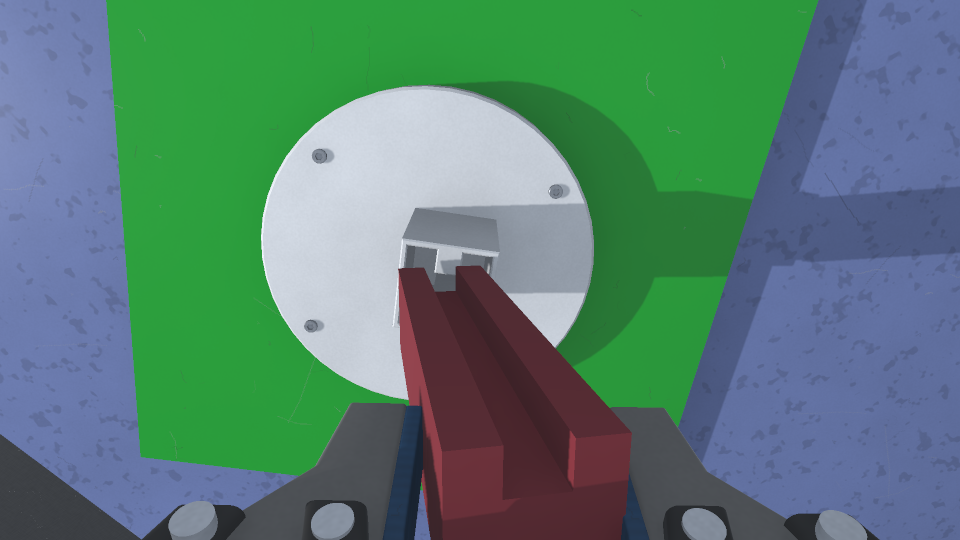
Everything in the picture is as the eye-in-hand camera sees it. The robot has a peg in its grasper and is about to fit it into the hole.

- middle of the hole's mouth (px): (444, 291)
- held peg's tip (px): (440, 306)
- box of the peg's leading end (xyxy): [398, 265, 480, 346]
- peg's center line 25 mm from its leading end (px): (454, 338)
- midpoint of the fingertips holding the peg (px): (506, 433)
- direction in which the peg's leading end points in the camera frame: [-0.19, -0.22, 0.96]
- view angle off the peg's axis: 18 deg
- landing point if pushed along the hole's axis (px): (441, 299)
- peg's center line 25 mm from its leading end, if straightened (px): (433, 352)
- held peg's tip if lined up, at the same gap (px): (443, 297)
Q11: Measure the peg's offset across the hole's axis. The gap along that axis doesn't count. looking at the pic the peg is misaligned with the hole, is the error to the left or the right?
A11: to the left
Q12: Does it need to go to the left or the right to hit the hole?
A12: right
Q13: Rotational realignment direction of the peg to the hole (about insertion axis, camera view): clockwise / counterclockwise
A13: clockwise
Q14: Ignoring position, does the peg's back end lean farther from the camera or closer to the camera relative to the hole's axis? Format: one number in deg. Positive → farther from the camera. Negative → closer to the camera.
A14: -9
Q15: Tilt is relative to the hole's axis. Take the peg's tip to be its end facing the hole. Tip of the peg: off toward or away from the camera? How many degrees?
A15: Away, 9°
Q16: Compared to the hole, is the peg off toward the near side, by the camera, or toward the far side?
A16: Toward the far side, 2.7 mm.
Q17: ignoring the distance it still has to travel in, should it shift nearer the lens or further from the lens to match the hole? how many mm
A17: nearer the lens, 2.7 mm
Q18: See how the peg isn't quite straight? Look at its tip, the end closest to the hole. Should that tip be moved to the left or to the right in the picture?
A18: Right
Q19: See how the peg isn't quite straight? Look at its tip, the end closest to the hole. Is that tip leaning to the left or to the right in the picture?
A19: Left
